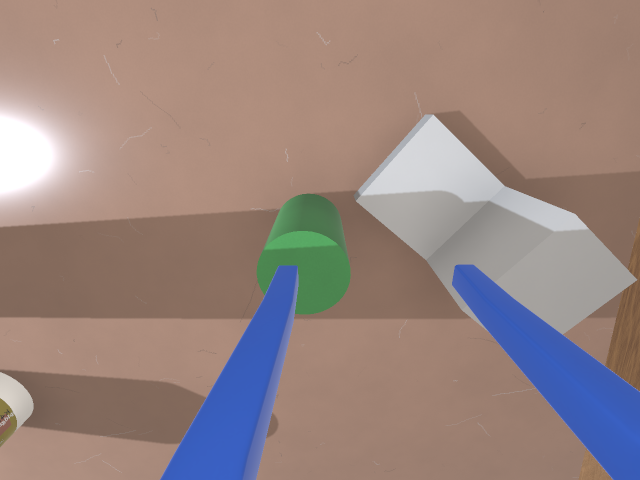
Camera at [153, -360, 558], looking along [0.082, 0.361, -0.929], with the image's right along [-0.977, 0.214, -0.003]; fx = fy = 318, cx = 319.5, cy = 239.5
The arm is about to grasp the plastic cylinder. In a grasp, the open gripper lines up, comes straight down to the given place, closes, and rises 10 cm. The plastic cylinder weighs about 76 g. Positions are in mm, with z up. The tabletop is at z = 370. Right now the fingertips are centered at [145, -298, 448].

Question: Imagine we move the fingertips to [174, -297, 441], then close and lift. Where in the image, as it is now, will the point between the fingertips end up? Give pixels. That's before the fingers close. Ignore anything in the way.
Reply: [305, 281]

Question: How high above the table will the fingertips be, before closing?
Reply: 71 mm

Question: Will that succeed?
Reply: No

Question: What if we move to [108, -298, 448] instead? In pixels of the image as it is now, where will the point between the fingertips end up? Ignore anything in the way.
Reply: [473, 257]

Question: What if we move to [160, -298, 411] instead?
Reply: [334, 246]

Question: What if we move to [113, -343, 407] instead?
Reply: [415, 130]
